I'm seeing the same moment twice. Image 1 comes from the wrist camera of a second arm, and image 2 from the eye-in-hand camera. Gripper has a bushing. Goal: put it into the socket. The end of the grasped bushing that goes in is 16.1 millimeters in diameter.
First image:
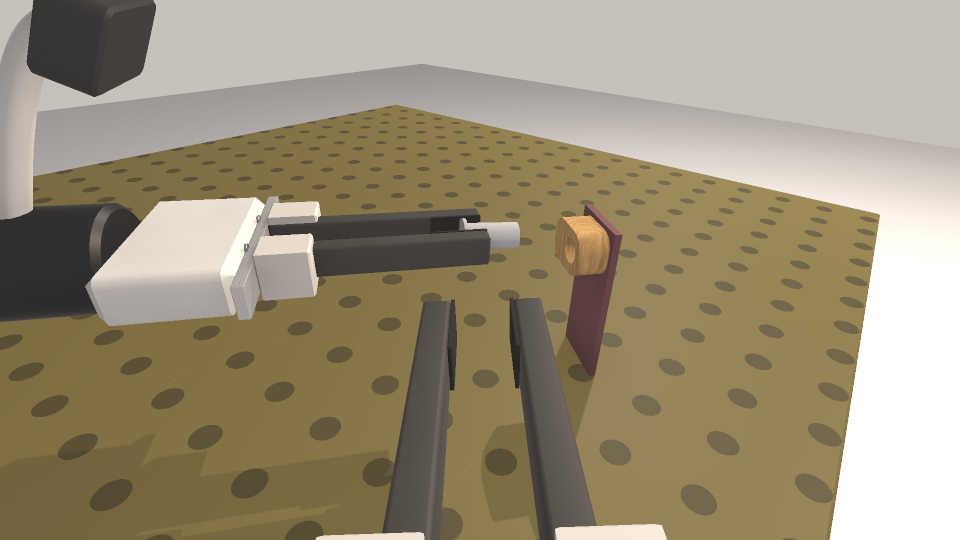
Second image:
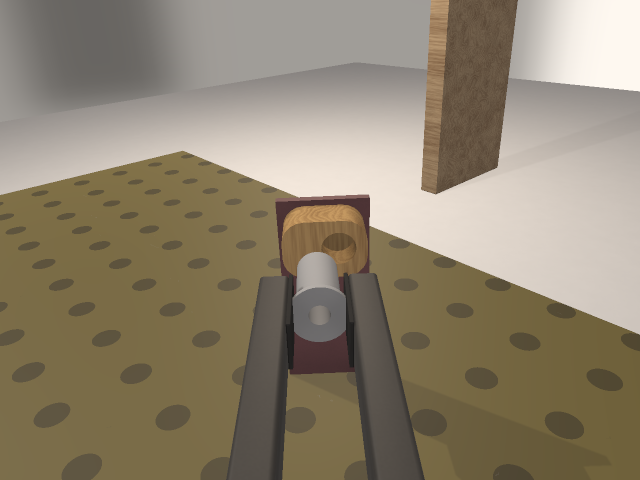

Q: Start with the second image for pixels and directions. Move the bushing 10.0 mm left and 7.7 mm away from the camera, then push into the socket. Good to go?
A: No. That move goes the wrong way. Tilt the bushing's tail end 3° away from the camera, pivoting on its tip. Move the bushing 10.0 mm right and 7.7 mm away from the camera. Then guide it straight in.
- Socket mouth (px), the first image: (570, 250)
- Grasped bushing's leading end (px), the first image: (516, 235)
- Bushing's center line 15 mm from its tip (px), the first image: (492, 235)
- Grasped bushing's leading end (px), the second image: (317, 270)
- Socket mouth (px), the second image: (338, 248)
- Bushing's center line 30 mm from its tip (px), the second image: (319, 309)
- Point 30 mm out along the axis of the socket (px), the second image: (342, 282)
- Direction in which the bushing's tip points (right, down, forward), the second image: [-0.03, -0.40, 0.92]
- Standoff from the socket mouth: 31.9 mm
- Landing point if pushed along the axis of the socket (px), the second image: (316, 235)
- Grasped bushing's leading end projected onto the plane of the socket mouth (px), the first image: (565, 232)
